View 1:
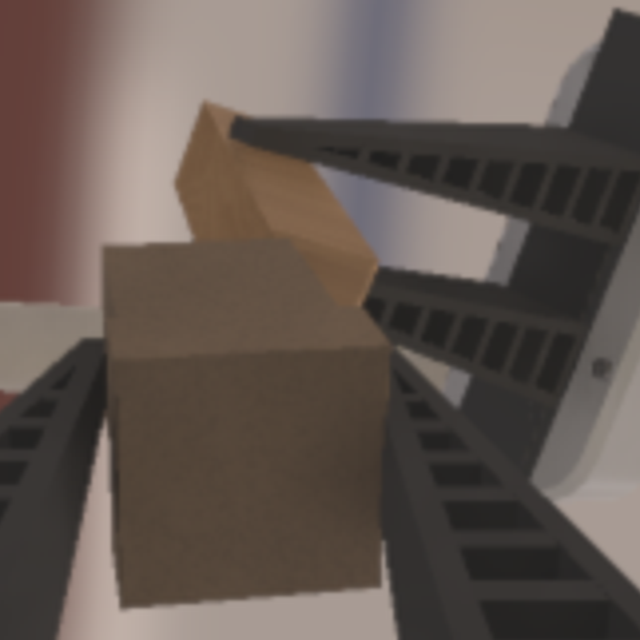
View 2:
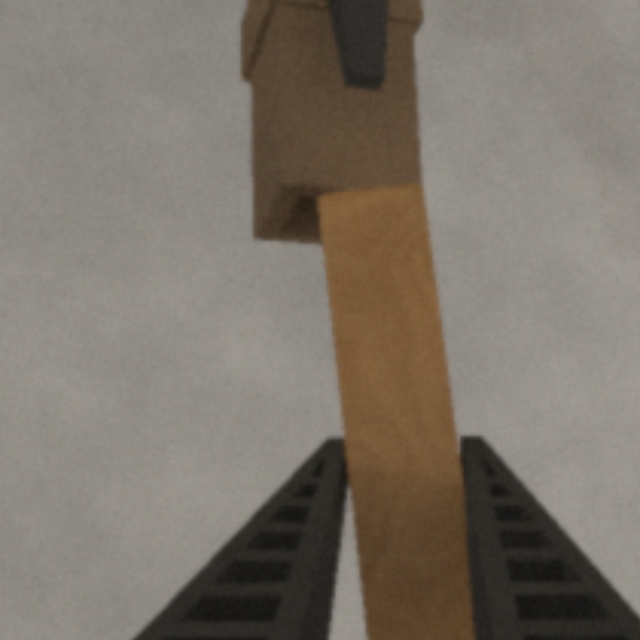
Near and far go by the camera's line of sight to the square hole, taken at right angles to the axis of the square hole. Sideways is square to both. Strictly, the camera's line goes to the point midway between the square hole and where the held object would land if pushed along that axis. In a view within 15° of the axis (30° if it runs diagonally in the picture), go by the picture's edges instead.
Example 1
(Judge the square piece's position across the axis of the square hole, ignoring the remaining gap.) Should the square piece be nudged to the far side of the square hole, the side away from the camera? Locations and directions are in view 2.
Yes
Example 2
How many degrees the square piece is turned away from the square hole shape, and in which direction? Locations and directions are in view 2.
19° counterclockwise
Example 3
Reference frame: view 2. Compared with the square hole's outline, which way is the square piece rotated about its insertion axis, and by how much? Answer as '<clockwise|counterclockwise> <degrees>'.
counterclockwise 19
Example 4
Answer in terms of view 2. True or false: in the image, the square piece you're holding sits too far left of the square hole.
False
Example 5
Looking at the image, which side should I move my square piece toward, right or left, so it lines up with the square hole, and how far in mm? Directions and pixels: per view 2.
Left, 6.4 mm
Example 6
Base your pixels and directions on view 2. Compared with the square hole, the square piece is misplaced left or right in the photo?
Right
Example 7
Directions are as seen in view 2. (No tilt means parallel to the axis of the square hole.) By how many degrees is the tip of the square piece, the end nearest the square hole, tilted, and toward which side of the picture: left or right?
4° to the left
